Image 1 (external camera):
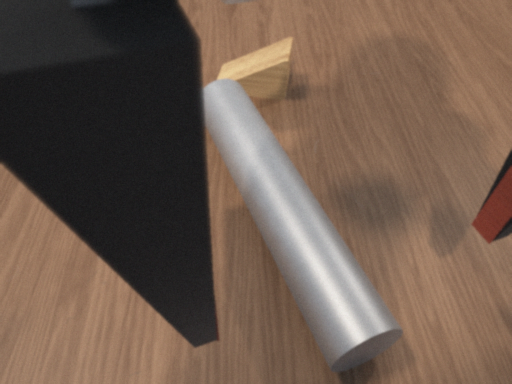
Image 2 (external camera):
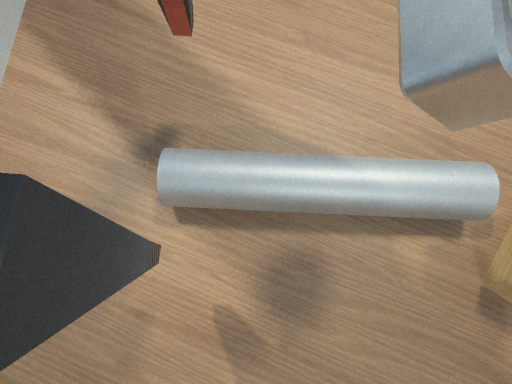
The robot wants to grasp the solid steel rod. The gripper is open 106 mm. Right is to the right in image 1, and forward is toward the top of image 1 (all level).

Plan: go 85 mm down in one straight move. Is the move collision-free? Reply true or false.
false
